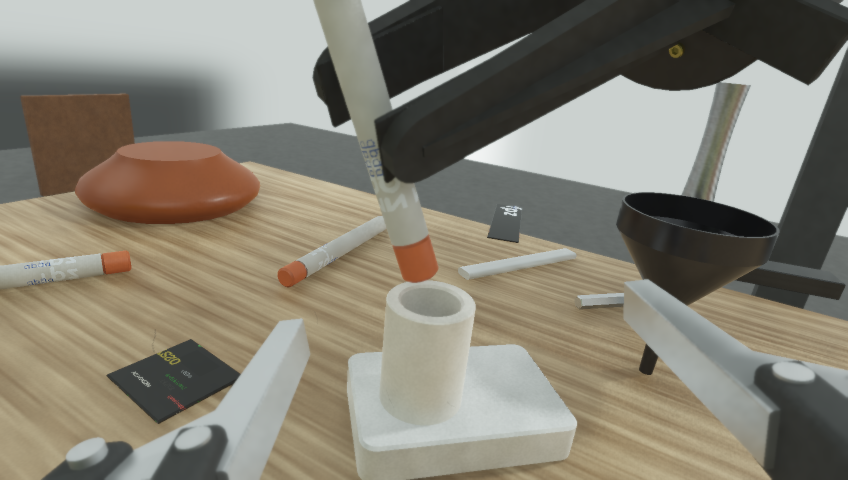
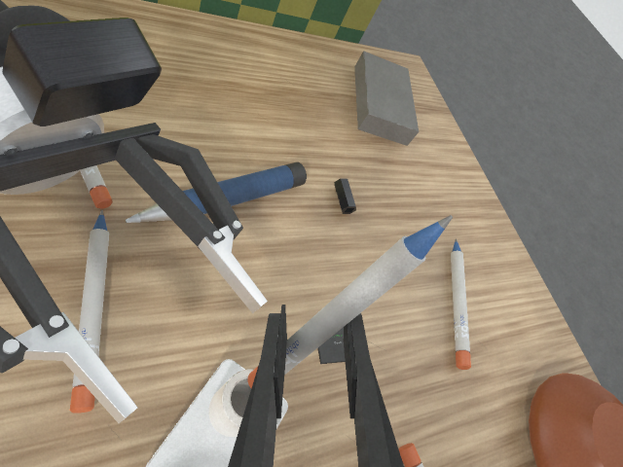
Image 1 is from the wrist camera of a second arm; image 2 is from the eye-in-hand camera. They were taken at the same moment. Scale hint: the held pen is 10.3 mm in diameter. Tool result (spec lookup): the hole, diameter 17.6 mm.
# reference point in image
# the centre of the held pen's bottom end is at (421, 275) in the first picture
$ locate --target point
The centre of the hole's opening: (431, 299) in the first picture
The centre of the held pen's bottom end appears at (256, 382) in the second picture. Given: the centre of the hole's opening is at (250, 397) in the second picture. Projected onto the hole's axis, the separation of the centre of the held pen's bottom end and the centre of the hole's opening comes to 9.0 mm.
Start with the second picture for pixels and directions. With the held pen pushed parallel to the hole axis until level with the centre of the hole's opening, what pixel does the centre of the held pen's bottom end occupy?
(251, 386)

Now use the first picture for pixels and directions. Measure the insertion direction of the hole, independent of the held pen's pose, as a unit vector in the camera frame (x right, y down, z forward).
[-0.09, 0.93, 0.36]

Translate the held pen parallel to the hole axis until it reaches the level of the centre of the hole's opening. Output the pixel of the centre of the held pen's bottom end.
(418, 304)

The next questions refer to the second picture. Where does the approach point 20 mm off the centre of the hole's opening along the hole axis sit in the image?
(262, 389)

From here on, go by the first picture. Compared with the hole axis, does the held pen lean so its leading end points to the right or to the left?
Right

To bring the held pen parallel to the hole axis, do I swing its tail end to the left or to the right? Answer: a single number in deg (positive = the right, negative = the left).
20.9

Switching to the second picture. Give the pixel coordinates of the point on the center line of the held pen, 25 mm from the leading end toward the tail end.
(287, 356)

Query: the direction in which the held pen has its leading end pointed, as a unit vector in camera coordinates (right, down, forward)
[-0.58, 0.63, 0.52]

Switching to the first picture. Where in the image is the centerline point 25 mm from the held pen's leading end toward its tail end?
(395, 190)

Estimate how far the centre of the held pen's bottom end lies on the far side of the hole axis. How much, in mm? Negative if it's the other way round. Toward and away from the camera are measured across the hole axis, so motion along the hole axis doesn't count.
-3.4

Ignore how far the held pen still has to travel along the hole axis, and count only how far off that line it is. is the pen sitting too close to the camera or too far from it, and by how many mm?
too close to the camera, 3.4 mm

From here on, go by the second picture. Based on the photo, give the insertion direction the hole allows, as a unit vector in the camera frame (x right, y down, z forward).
[-0.37, 0.50, 0.78]

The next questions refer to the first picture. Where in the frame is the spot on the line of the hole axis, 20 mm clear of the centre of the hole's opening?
(438, 235)

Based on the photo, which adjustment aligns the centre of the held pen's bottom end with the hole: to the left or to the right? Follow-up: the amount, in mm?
Right, 3.5 mm

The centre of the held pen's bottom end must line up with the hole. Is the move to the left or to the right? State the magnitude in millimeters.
Right, 3.5 mm

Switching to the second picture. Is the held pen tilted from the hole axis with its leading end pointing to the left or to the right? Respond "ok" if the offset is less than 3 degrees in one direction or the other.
Left

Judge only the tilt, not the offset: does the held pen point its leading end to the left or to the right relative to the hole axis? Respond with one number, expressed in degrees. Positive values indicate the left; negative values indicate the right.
14.7
